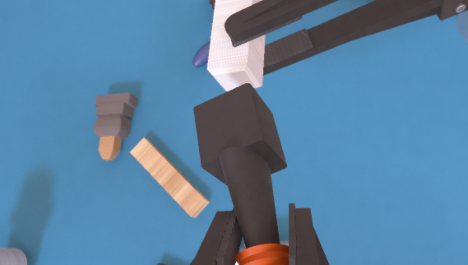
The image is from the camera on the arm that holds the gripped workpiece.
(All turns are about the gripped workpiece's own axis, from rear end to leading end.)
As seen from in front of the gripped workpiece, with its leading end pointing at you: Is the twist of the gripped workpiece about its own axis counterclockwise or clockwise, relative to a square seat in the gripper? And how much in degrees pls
clockwise, 18.7 deg
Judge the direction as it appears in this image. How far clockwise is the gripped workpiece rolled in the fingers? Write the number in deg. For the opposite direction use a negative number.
-18.7
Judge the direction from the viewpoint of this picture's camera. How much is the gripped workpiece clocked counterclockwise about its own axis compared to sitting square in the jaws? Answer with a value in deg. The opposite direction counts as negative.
18.7
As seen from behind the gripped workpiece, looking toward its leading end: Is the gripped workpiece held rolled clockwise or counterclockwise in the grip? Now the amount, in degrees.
counterclockwise, 18.7 deg
